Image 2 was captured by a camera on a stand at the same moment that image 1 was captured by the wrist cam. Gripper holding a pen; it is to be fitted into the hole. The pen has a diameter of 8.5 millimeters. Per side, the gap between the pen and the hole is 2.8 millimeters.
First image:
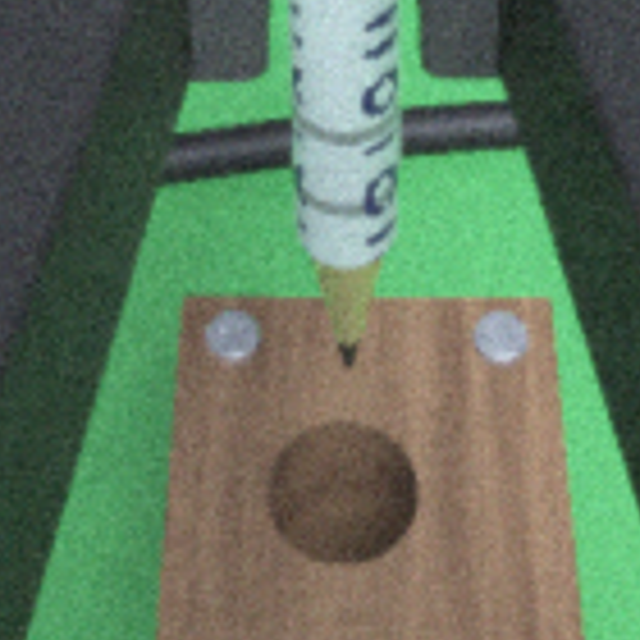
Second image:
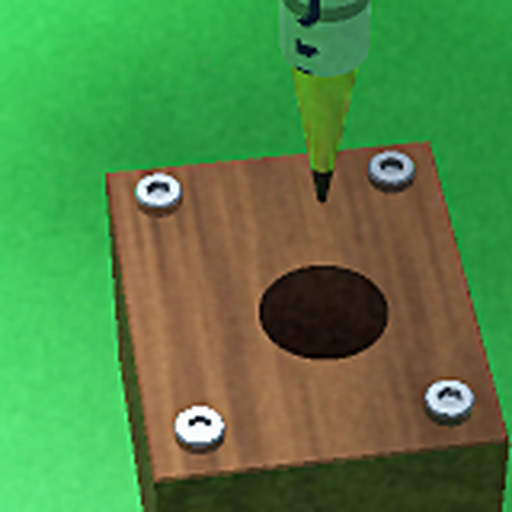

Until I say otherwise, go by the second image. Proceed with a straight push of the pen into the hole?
Yes. It's lined up and straight, so guide it straight in.
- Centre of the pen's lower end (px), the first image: [348, 365]
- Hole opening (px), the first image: [342, 491]
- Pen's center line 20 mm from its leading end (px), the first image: [346, 221]
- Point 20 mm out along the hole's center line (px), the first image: [340, 363]
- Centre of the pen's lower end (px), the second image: [321, 200]
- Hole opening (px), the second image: [323, 312]
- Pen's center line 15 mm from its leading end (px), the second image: [324, 85]
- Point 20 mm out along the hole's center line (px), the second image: [326, 173]
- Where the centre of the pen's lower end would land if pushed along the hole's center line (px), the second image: [319, 321]
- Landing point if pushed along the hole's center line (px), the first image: [350, 477]
